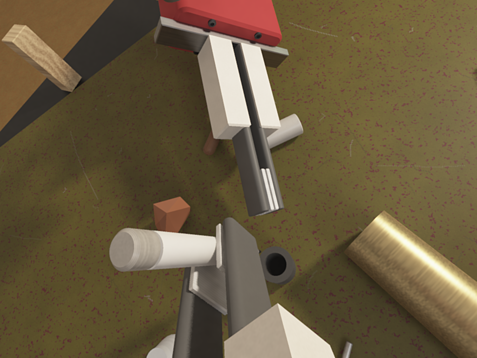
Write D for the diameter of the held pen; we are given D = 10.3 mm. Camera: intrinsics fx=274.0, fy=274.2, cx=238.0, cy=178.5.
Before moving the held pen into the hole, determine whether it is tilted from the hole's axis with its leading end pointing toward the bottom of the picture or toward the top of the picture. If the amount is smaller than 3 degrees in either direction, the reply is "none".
Up
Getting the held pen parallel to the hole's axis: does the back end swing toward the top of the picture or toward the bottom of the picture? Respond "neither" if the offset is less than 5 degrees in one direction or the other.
Up
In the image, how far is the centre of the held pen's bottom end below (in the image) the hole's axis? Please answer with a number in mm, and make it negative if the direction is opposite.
-5.9
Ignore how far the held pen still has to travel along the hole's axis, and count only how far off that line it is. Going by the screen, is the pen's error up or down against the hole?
The error is up on the screen.
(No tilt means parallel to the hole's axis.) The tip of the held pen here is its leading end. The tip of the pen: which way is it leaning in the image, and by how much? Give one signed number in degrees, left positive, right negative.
-12.2°
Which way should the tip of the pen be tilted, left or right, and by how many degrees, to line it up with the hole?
Left, 12.2 degrees
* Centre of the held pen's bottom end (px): [260, 251]
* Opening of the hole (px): [275, 264]
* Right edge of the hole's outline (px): [286, 263]
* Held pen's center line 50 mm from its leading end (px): [209, 250]
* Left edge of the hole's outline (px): [264, 264]
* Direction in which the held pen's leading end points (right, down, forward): [0.45, 0.24, 0.86]
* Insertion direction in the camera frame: [0.25, 0.38, 0.89]
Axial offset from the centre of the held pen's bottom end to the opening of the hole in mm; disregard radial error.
Can't tell exactly from nearly end-on: probably 0 to 14 mm. A side view would settle it.
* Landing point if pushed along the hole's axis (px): [262, 253]
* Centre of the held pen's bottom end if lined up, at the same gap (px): [273, 263]
